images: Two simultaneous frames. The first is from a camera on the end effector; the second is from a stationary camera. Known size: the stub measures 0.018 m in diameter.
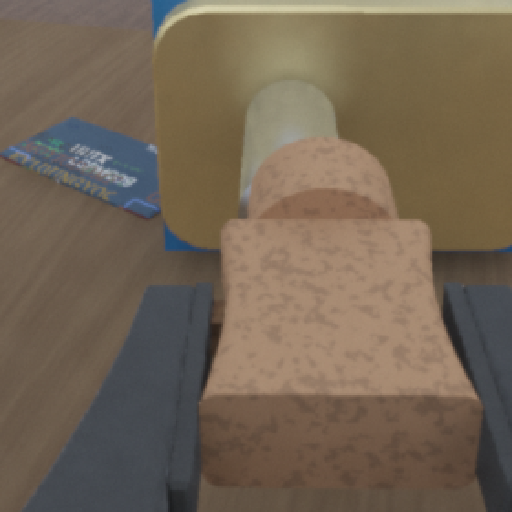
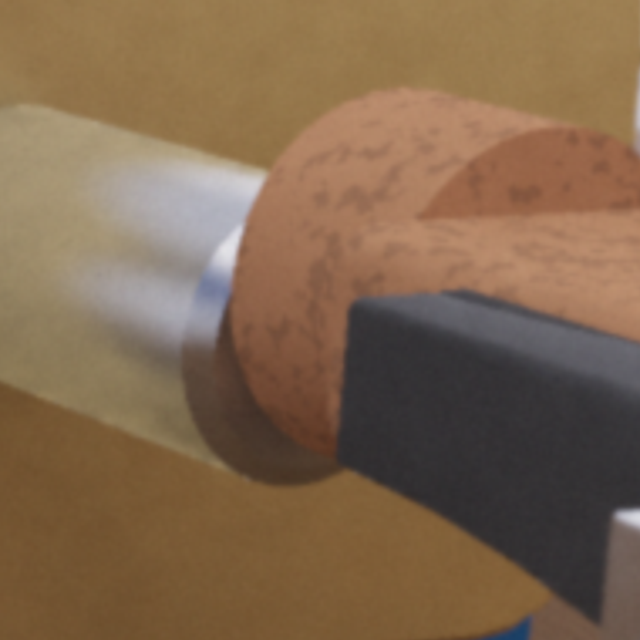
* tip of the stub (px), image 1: [293, 220]
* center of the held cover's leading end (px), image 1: [320, 199]
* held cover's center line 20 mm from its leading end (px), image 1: [326, 281]
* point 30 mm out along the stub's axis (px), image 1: [298, 360]
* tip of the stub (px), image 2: [320, 344]
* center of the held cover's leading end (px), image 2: [384, 275]
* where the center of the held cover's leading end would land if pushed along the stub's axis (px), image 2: [382, 274]
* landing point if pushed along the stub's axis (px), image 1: [320, 198]

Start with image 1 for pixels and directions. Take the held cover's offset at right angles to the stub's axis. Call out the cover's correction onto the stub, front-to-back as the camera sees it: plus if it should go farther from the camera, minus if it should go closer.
+3.8 mm

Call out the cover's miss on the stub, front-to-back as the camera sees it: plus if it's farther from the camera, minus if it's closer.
-3.8 mm

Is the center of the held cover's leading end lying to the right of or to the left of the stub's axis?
right

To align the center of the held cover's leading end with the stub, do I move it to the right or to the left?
left

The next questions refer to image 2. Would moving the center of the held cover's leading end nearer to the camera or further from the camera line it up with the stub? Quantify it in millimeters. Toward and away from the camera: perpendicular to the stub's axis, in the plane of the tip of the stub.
2.7 mm nearer

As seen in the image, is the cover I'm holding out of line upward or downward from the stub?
upward

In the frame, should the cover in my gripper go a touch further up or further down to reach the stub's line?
down
